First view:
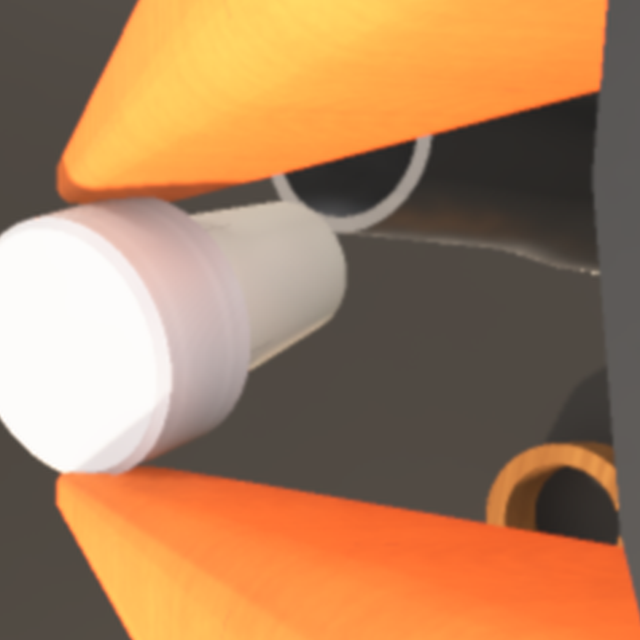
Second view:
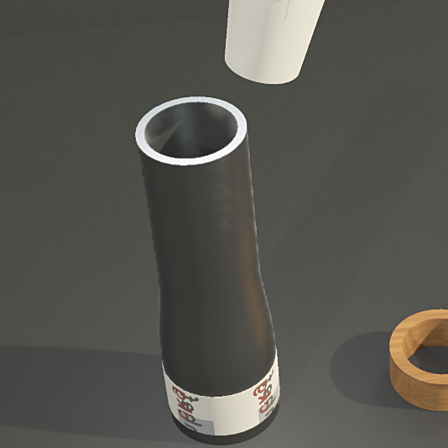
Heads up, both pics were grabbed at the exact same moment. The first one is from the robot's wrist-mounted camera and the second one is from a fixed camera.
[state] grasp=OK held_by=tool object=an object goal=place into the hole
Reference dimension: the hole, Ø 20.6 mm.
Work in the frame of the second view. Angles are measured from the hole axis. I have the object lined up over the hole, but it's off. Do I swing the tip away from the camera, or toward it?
Away from the camera.
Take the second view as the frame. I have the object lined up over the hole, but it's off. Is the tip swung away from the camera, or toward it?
Toward the camera.
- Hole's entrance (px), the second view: x=191, y=129
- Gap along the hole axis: 12.5 mm
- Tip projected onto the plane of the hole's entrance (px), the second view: x=265, y=110
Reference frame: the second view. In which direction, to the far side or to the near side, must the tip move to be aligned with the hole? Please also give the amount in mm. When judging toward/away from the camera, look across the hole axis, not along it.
Near side, 4.3 mm
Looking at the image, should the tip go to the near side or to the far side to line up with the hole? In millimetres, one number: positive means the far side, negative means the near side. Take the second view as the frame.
-4.3
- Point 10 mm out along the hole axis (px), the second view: x=186, y=92
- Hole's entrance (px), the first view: x=345, y=137
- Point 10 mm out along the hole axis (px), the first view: x=298, y=128
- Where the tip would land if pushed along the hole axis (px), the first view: x=347, y=271
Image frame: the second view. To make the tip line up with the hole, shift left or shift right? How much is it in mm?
Left, 16.7 mm
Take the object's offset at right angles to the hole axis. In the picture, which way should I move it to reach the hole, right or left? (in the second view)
left
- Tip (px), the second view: x=262, y=63
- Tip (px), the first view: x=287, y=267
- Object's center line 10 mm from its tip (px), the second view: x=270, y=22
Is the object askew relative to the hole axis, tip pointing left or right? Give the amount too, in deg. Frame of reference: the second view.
Left, 14.6°
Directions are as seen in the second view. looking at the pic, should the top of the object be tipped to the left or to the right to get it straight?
left
